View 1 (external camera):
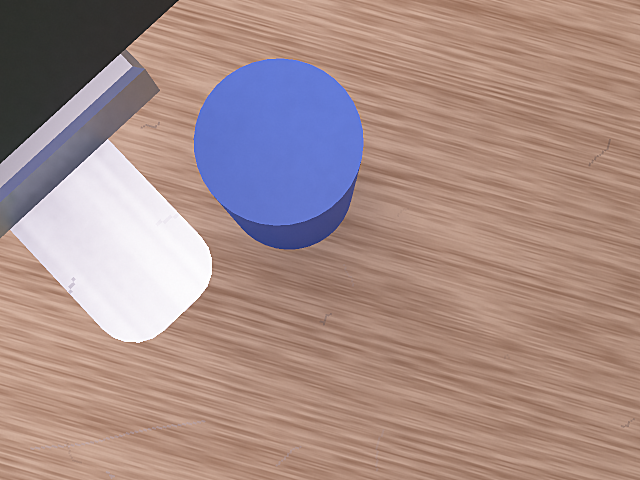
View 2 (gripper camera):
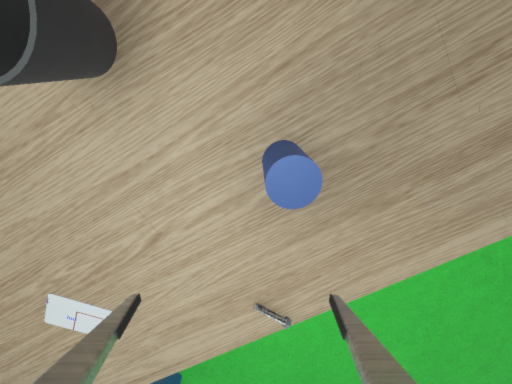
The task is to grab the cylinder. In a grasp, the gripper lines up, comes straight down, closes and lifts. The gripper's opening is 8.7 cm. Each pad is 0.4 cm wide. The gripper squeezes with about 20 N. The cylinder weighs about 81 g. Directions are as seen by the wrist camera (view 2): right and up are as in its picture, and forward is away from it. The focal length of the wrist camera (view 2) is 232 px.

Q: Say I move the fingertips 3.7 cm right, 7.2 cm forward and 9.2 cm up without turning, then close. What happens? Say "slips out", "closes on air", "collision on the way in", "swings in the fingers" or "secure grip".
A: closes on air

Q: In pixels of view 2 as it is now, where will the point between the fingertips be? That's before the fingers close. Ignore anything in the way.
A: (291, 135)

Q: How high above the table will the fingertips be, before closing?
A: 4.3 cm

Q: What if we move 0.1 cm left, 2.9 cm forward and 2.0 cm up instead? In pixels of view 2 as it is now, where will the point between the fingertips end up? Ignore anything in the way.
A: (237, 240)

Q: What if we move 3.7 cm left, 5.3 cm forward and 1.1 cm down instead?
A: (188, 278)

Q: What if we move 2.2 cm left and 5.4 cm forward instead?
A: (211, 261)

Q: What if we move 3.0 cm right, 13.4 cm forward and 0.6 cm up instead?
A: (276, 232)
